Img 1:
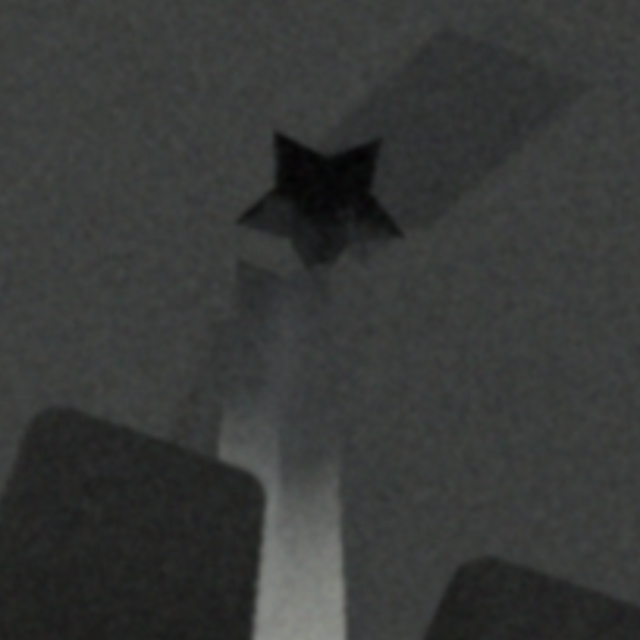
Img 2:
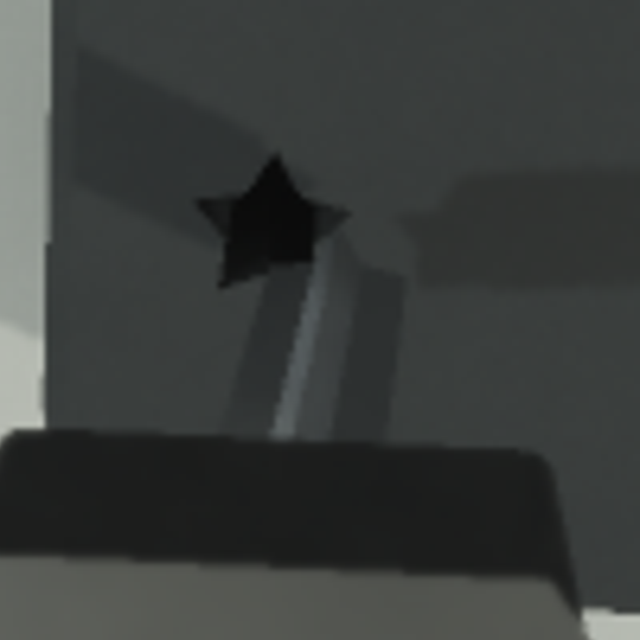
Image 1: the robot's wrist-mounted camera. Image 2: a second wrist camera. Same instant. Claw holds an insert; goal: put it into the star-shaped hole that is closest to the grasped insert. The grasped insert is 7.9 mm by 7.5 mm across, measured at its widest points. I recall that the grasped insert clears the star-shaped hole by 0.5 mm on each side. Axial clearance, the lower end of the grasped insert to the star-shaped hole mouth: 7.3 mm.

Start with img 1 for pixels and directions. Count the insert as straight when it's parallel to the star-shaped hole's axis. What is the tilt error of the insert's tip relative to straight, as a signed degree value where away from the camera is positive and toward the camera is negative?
+4°
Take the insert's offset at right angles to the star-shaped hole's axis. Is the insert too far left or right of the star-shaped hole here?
left
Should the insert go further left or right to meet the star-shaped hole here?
right
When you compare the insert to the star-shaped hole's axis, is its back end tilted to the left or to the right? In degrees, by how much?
Right, 1 degree
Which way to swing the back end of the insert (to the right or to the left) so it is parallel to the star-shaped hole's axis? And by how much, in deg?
Left, 1 degree
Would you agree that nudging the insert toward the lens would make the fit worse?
No
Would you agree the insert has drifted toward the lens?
No
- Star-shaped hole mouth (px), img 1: [322, 203]
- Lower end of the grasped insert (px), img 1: [280, 316]
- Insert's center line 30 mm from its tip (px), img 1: [273, 580]
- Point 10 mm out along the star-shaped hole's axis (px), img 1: [318, 273]
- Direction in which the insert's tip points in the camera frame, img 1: [0.01, -0.25, 0.97]
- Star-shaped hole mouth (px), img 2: [271, 230]
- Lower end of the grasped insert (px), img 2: [337, 290]
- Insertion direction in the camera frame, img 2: [0.04, -0.32, 0.95]
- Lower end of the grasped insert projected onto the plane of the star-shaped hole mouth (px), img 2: [338, 243]
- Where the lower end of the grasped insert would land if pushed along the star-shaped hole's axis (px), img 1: [285, 263]
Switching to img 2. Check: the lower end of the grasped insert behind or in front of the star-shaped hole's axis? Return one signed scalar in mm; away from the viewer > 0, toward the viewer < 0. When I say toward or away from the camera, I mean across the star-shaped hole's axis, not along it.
1
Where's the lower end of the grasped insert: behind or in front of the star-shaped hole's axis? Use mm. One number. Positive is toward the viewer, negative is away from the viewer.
-1
